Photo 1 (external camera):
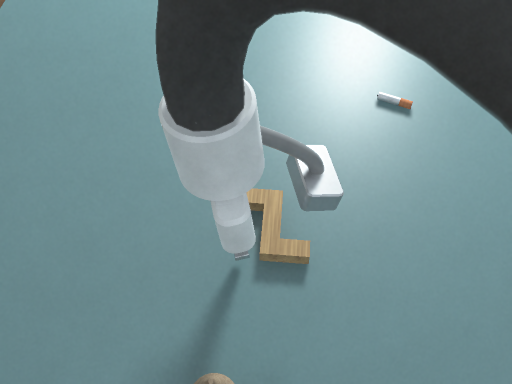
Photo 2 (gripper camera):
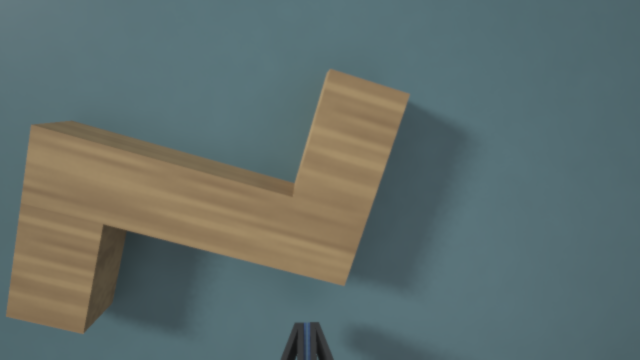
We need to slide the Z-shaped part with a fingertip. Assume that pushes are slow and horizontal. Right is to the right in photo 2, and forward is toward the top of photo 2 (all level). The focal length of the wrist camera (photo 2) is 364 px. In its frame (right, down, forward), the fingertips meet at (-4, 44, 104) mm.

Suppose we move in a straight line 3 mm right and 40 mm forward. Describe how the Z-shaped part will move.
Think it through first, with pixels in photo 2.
The push goes from (306, 333) to (318, 198).
In photo 2, it goes mostly up.
The center of mass is at (206, 202). Projected to the push's height, it's at (203, 205).
The push's line passes right of the center of mass.
Pushing up, right of the center of mass, turns it counterclockwise.
Answer: It slides, and turns counterclockwise by about 20° (seen from above).
